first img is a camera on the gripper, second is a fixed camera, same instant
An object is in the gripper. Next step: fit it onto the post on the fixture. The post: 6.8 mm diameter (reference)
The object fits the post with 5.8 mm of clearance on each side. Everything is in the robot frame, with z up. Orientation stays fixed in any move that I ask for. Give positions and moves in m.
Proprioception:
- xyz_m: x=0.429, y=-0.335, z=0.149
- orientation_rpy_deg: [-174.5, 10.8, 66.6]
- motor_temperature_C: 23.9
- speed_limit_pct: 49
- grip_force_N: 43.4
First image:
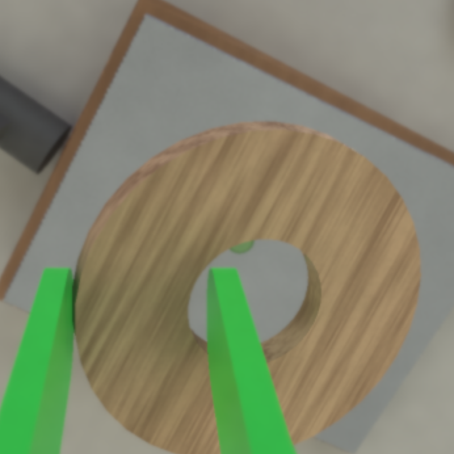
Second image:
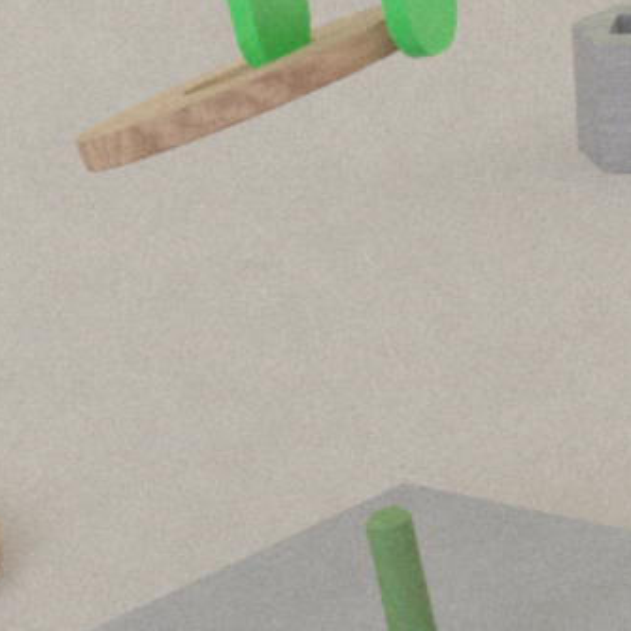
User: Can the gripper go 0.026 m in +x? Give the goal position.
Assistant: x=0.455, y=-0.335, z=0.149
